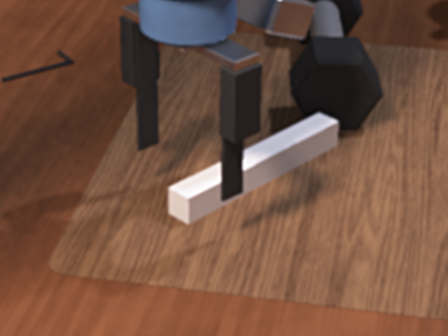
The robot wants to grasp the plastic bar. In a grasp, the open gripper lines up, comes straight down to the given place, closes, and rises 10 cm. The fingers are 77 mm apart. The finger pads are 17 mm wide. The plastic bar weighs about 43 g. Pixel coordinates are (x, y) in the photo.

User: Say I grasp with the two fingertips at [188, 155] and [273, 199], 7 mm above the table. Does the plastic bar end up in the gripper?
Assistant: Yes
